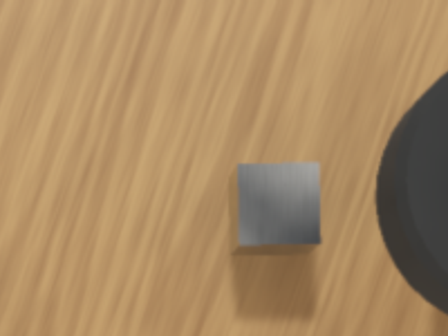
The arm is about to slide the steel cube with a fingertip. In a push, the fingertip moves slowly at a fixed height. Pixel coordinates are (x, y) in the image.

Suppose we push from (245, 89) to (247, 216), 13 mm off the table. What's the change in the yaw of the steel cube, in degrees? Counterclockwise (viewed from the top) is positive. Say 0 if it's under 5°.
29
